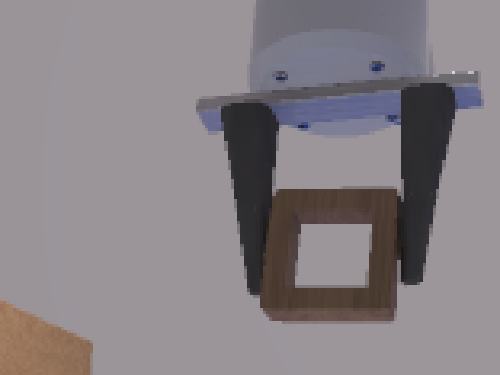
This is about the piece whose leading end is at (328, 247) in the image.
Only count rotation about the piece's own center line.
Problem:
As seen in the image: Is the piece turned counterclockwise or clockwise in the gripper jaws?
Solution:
clockwise
